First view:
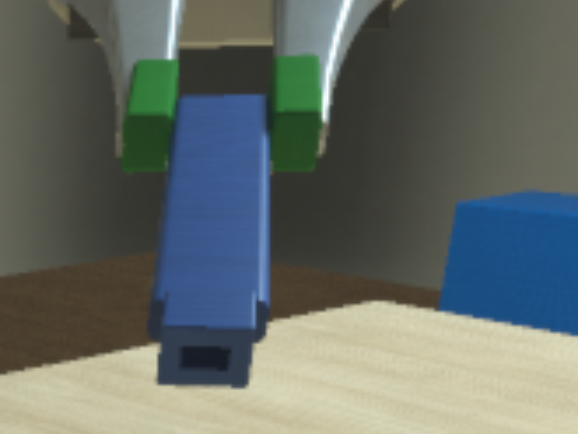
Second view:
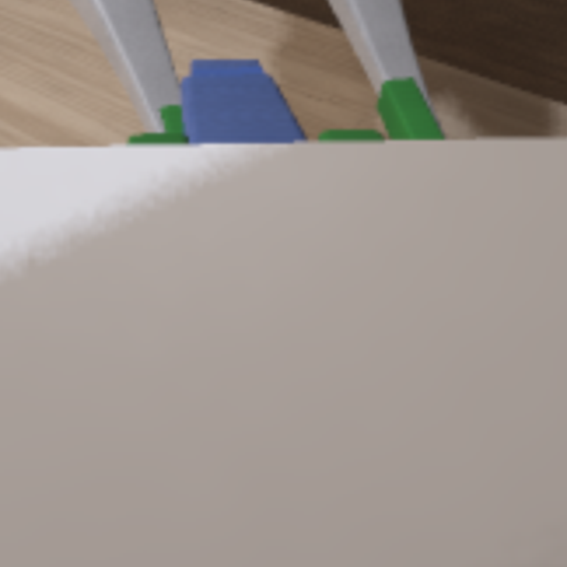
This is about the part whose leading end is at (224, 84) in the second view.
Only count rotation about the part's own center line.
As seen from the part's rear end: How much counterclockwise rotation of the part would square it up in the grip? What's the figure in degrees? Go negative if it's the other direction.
0.0
